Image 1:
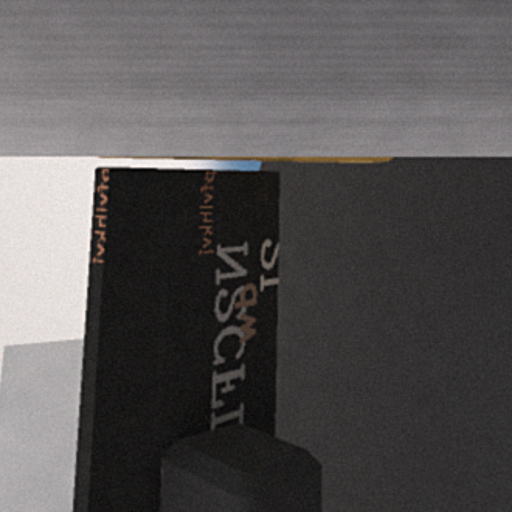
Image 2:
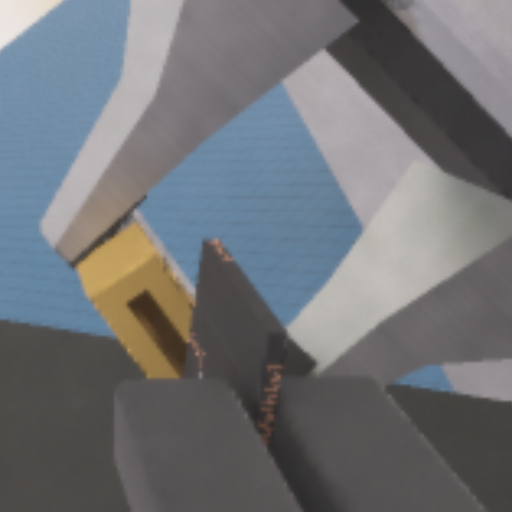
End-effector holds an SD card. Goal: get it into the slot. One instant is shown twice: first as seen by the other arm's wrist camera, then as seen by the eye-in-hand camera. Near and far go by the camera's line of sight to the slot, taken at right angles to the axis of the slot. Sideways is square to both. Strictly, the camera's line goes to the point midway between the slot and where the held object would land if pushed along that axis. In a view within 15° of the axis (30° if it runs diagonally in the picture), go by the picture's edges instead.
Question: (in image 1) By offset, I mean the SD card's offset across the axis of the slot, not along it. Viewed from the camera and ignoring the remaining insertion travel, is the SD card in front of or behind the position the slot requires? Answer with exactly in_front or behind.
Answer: in_front
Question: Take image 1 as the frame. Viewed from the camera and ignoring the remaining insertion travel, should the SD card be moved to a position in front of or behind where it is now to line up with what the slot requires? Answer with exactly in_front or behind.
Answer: behind
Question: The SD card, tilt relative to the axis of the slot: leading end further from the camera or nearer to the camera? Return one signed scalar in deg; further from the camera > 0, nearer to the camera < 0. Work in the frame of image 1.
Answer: 0
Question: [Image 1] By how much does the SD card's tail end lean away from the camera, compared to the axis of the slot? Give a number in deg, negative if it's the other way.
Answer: 0
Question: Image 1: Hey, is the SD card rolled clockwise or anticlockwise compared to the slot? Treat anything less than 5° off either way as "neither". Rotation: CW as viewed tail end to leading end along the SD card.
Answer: Clockwise
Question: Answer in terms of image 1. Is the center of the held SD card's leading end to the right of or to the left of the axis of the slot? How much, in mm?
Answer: 4.5 mm left
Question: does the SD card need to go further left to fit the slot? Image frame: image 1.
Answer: no
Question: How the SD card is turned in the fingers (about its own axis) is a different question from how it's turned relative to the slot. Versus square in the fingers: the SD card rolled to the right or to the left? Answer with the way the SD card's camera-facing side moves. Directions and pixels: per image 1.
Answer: Right
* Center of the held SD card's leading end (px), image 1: (198, 169)
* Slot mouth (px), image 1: (240, 159)
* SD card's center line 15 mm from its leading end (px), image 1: (192, 320)
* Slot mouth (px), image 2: (192, 372)
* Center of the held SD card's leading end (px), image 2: (197, 331)
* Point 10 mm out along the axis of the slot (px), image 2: (208, 405)
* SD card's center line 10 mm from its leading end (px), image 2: (214, 361)
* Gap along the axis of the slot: 1.2 mm
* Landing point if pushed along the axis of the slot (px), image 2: (195, 327)
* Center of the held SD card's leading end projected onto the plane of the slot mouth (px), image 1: (198, 157)
